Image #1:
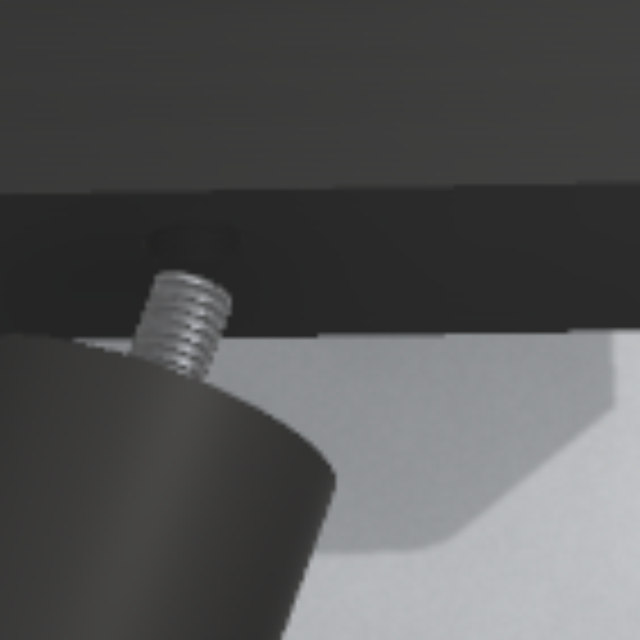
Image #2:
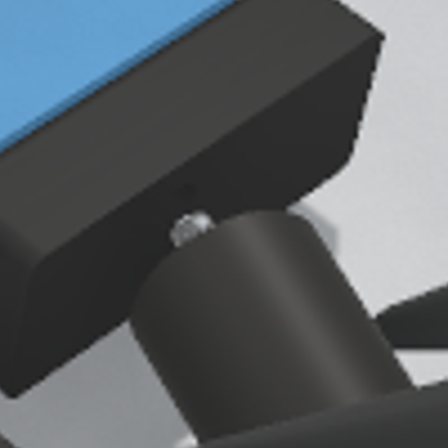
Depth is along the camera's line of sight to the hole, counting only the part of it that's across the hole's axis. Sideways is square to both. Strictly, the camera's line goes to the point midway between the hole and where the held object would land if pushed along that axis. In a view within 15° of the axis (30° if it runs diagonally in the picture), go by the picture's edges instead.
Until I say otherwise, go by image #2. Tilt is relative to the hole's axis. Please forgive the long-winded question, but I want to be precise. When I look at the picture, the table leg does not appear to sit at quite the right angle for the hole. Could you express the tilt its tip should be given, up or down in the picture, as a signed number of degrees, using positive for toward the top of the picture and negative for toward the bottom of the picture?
-16°

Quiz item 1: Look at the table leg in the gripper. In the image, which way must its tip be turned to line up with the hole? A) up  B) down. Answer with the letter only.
B

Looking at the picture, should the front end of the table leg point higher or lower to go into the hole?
lower

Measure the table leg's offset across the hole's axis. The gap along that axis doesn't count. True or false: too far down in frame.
True

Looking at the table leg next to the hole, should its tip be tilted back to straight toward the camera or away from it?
Its tip should be tilted back toward the camera.

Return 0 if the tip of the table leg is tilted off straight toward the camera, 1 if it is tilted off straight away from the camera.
1

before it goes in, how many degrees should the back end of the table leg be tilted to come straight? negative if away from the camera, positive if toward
-13°

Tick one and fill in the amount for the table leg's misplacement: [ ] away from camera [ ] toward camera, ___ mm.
Away from camera, 1.7 mm
